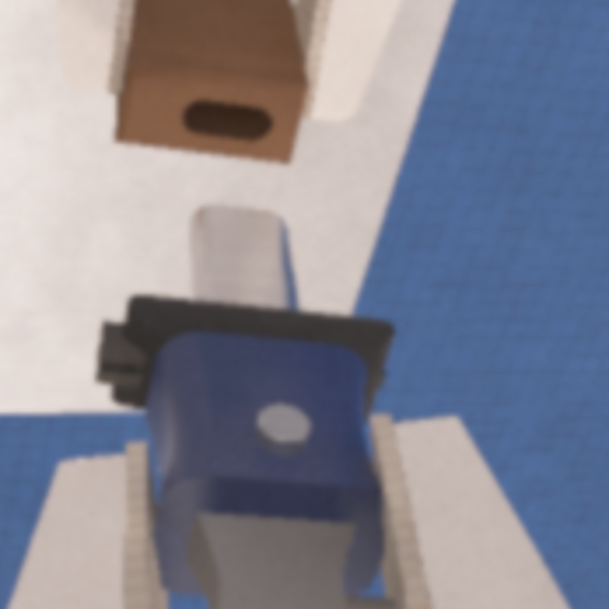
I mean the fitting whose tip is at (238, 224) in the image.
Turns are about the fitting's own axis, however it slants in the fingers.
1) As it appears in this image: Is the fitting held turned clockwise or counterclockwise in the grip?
Clockwise
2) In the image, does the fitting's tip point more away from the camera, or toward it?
Away
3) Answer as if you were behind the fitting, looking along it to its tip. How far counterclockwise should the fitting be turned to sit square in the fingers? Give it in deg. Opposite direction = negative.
15
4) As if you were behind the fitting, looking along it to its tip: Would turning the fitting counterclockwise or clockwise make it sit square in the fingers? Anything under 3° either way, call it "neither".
Counterclockwise
